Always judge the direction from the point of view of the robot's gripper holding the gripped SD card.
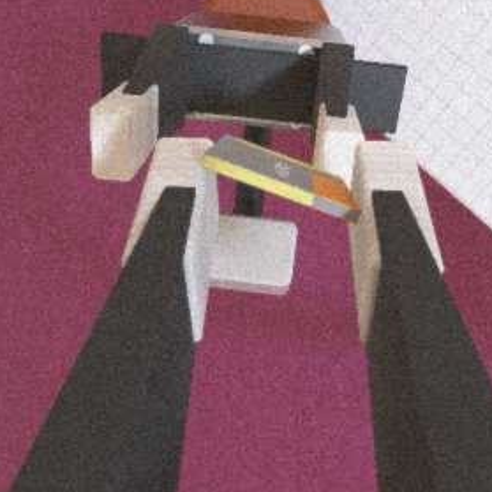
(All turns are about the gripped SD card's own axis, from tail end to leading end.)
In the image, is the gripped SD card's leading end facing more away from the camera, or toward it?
away

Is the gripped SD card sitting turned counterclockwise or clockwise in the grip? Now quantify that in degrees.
clockwise, 20°
